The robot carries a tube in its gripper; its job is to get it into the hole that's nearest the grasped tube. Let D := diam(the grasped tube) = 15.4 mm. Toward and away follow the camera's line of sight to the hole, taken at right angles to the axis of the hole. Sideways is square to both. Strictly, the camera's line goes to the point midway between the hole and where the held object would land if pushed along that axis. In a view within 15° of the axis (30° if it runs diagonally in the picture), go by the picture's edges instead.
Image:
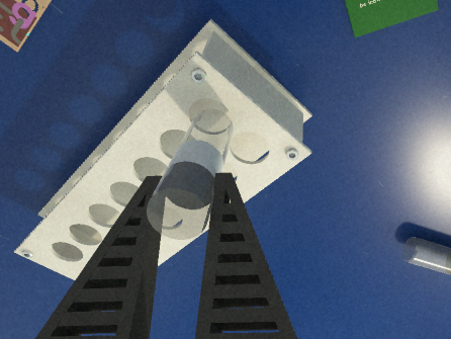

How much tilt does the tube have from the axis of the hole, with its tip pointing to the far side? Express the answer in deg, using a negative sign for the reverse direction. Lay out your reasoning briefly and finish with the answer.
If it were straight, the tube would be seen about 36° from end-on
It's seen about 23° from end-on
Its back end leans 36 - 23 = 13° to the near side, so its tip points to the far side
Answer: 13
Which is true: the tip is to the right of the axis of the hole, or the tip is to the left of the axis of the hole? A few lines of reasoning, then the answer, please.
Tip at x=213, y=127, hole at x=209, y=117
Gap along the axis ≈ 4.3 mm
Pushed straight in, it lands at x=215, y=121
Its miss has a component of 6.2 px right
Scale that way ≈ 2.73 px/mm
Offset = 6.2 / 2.73 = 2.3 mm
Answer: right
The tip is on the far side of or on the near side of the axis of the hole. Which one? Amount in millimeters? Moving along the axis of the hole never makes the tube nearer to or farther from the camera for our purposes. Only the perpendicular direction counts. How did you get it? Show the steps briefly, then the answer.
Tip at x=213, y=127, hole at x=209, y=117
Gap along the axis ≈ 4.3 mm
Pushed straight in, it lands at x=215, y=121
Its miss has a component of 2.3 px to the far side
Scale that way ≈ 2.17 px/mm
Offset = 2.3 / 2.17 = 1.1 mm
Answer: 1.1 mm to the far side
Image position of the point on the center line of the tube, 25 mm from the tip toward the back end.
x=201, y=155
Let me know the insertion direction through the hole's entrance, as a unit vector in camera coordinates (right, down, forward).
[0.02, -0.71, 0.71]
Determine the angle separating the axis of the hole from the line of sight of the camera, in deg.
35
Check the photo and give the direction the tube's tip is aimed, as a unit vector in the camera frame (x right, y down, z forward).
[-0.03, -0.52, 0.85]
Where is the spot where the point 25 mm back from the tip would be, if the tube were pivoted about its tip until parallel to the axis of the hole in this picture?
x=200, y=170
